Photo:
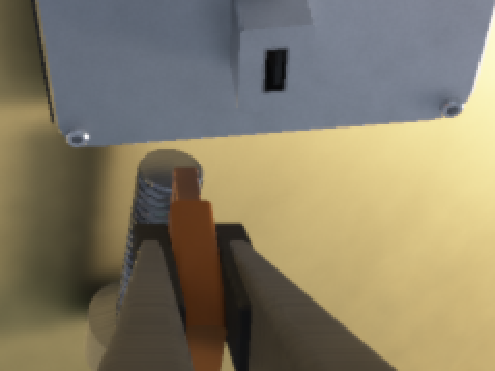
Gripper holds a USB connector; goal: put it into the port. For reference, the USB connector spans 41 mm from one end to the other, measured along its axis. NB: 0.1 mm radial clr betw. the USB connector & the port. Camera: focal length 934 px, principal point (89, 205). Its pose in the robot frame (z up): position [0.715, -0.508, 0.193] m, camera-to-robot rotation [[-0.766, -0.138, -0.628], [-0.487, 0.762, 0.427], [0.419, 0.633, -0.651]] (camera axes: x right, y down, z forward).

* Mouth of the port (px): (275, 70)
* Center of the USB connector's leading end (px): (183, 189)
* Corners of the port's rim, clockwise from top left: (266, 49), (287, 48), (284, 90), (263, 92)
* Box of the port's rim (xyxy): [263, 48, 287, 92]
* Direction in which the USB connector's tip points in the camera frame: [0.00, -0.69, 0.72]
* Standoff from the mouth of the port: 40 mm
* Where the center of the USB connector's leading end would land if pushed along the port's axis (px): (168, 62)
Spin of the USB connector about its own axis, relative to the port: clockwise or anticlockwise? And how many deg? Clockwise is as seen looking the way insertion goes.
5.4 degrees clockwise
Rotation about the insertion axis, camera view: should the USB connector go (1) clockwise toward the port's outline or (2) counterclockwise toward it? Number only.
2
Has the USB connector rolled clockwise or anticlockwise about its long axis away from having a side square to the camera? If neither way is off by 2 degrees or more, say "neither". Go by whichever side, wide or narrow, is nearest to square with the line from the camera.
Clockwise
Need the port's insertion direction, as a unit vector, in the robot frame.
[-0.32, -0.25, -0.91]
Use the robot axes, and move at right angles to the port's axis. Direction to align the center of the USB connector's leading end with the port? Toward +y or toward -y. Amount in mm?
10 mm -y
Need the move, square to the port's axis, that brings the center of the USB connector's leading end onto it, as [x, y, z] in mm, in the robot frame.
[-20.3, -10.0, 9.9]
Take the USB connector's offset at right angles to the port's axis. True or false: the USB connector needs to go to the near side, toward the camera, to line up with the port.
False
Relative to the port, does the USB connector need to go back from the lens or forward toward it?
Back from the lens, 8 mm.
